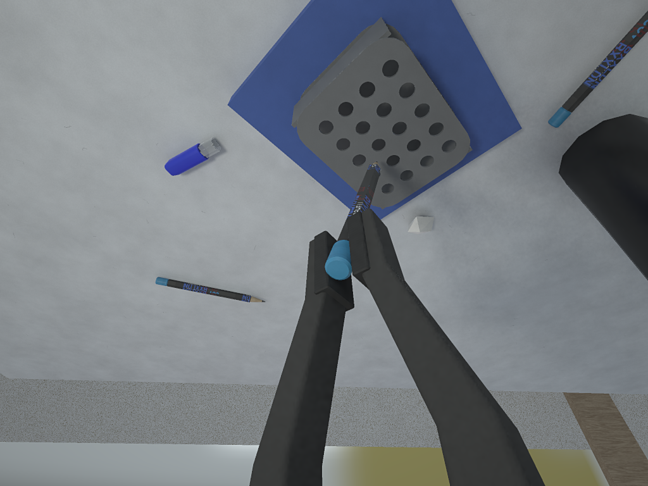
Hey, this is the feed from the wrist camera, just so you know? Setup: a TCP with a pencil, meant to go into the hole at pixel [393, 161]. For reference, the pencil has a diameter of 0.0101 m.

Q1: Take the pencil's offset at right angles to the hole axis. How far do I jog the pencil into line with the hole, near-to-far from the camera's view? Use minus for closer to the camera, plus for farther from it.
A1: +8.6 mm

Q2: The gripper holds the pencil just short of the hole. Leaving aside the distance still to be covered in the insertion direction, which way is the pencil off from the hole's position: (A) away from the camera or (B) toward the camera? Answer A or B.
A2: B

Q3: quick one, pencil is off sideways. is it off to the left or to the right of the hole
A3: to the left

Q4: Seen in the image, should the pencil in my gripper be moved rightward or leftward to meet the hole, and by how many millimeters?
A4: Rightward, 12.0 mm

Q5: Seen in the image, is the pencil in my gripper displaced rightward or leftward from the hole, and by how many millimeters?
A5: Leftward, 12.0 mm

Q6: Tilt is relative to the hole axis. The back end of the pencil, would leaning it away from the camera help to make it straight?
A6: Yes

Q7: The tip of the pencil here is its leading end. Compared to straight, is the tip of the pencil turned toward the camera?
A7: No

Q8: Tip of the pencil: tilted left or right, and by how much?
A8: Right by 8°
